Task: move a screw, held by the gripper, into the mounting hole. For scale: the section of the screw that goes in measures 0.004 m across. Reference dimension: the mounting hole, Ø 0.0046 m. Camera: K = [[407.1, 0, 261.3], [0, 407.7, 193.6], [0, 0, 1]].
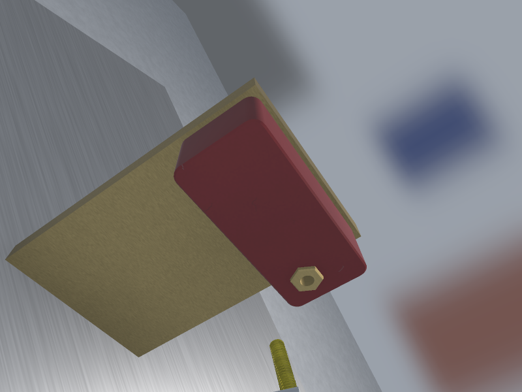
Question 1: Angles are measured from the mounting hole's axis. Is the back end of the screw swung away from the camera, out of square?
No
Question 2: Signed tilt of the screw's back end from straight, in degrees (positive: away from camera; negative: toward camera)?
-7°
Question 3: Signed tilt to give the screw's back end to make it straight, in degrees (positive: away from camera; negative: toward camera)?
+7°
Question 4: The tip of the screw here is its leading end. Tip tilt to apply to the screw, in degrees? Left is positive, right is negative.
-7°
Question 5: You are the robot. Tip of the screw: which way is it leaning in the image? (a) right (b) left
b
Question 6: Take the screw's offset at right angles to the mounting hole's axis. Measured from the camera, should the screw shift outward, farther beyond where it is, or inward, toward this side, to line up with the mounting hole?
Outward
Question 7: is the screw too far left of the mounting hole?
yes
